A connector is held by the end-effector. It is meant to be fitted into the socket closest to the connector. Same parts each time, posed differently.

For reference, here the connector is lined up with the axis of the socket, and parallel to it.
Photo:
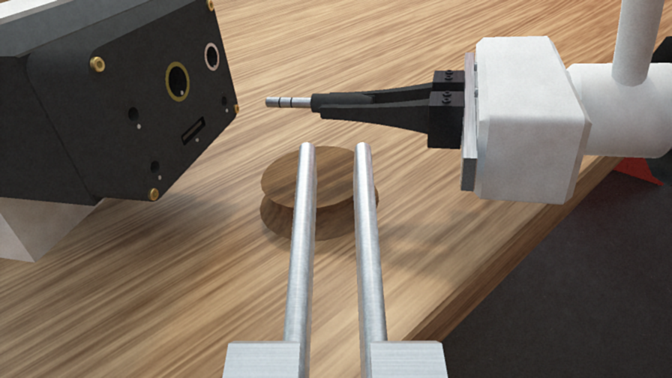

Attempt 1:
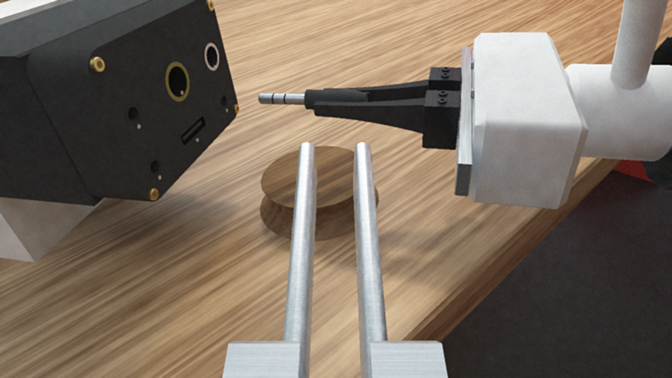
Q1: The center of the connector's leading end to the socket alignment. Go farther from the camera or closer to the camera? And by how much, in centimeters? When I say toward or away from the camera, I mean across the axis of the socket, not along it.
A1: 0.50 cm farther
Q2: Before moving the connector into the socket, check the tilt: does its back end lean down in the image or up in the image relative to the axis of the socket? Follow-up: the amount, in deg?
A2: 0.1° down
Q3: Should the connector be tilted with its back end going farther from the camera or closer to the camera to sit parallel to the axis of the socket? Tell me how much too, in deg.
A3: 0.0°
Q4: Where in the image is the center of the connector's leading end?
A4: x=259, y=98

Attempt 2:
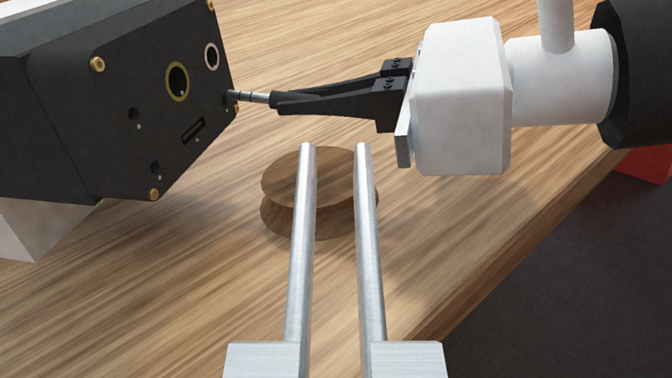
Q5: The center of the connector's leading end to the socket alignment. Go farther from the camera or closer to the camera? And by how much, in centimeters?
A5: 0.27 cm closer
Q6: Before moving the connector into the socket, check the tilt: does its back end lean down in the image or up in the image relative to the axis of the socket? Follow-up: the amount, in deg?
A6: 5.4° down
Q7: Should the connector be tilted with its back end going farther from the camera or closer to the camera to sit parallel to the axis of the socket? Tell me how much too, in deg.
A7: 2.1° closer
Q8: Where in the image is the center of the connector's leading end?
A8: x=227, y=94

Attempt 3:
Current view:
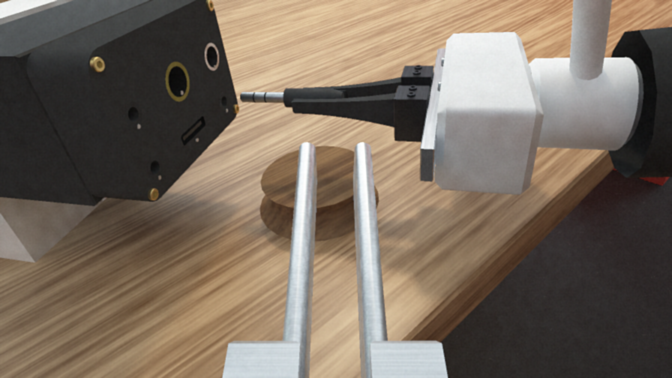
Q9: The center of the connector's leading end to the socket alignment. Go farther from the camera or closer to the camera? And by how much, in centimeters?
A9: 0.14 cm closer
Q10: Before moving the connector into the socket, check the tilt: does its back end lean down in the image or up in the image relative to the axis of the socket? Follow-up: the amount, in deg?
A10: 0.0°
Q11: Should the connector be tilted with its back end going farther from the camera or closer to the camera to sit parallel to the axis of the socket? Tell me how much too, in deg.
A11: 0.0°
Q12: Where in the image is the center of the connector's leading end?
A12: x=241, y=97

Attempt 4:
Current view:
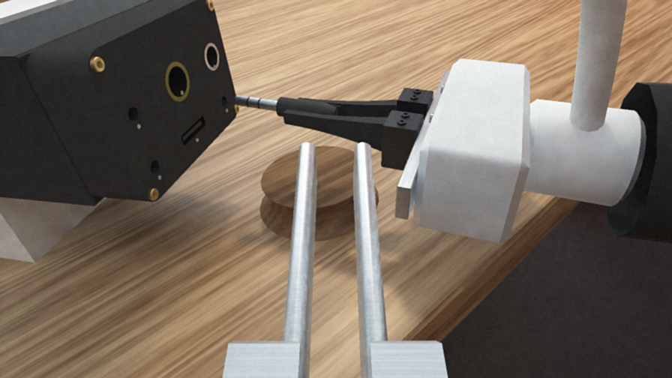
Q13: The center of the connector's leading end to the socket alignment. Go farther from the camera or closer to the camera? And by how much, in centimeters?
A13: 0.42 cm farther
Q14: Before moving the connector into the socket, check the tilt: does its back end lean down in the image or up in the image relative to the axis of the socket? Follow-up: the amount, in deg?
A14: 6.5° down
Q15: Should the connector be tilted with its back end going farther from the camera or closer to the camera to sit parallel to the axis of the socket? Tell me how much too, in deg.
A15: 3.5° farther
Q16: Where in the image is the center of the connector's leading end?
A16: x=236, y=100

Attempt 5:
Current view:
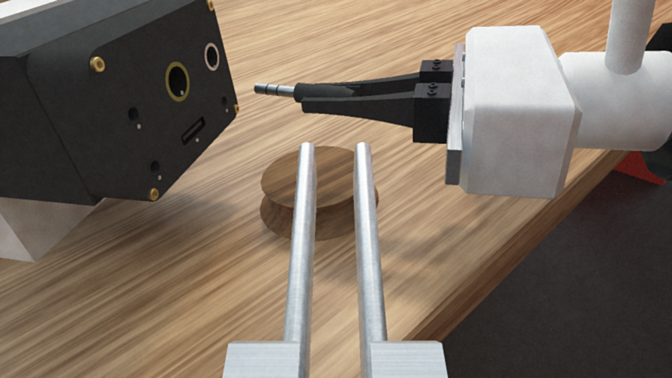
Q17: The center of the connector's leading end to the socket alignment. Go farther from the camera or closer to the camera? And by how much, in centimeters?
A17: 0.22 cm farther
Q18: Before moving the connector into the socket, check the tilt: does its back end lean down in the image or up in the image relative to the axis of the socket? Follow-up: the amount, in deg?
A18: 4.6° down
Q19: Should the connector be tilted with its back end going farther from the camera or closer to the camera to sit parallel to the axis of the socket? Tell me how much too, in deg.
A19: 10.7° farther
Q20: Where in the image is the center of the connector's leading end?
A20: x=255, y=88
